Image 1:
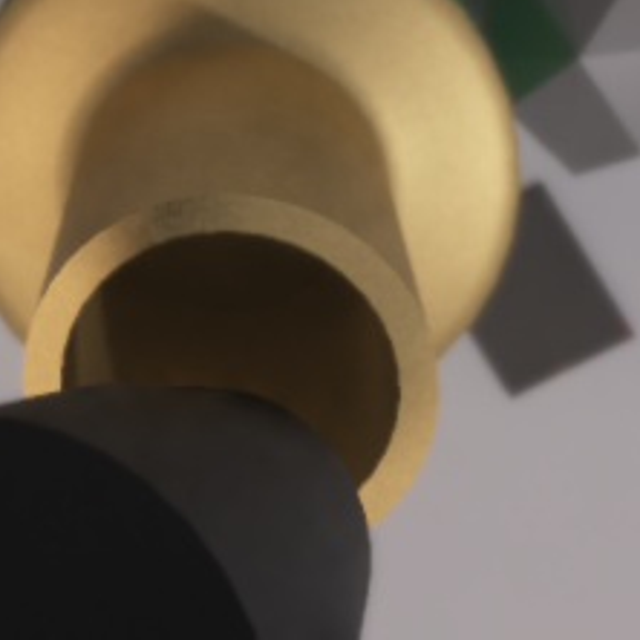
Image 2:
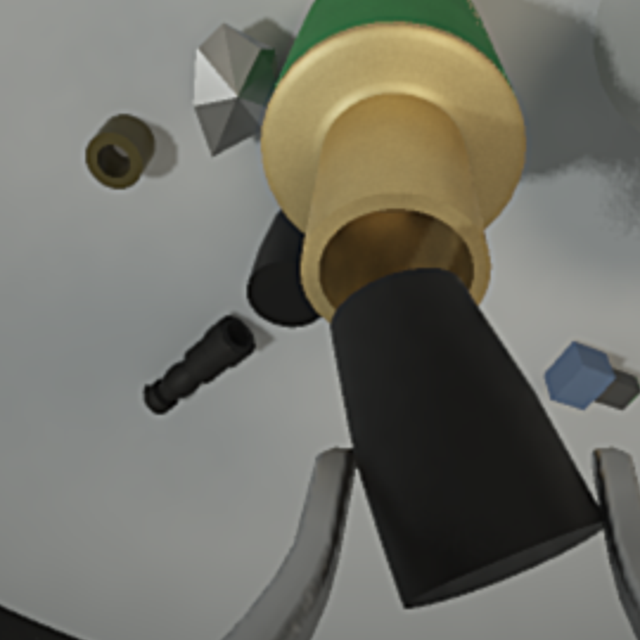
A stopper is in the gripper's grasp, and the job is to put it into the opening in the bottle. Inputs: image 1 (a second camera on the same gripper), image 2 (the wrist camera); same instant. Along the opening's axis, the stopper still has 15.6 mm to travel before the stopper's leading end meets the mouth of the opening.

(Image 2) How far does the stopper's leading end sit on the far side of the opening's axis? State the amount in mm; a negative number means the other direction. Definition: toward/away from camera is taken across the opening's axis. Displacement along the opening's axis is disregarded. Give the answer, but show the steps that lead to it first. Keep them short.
Image 2: tip at (398, 311), opening at (396, 275)
Image 1: tip at (219, 543), opening at (228, 389)
Let g be the gap along the axis, d the offset away from image 2's camera, and s the offset to the right in image 2
s ≈ 0.1 mm
In image 2 it looks 5.8 mm out along the axis: 0.6 g + 0.8 d = 5.8
In image 1 it looks 11.3 mm out along the axis: 0.48 g - 0.87 d - 0.1 s = 11.3
Solving: g = 15.6 mm, d = -4.4 mm
Answer: -4.4

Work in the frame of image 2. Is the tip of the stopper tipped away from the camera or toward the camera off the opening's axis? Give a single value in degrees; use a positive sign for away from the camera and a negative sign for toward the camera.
-20

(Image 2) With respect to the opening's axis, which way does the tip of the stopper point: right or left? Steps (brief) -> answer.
Tip at (398, 311)
30 mm back along its center line: (467, 479)
If it were straight, that would be at (404, 458)
The difference has a component of 65.0 px right
At about 7.4 px/mm, that's 65.0 / 7.4 = 8.8 mm
Its tail end leans asin(8.8 / 30) = 17° that way, so its tip points left
Answer: left

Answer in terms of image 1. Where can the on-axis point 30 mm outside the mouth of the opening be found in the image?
(227, 614)

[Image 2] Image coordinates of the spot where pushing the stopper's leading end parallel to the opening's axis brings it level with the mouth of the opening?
(396, 255)

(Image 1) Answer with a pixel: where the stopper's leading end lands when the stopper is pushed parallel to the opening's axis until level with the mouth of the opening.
(221, 435)

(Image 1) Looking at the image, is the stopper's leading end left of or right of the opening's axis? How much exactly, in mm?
left, 0.6 mm
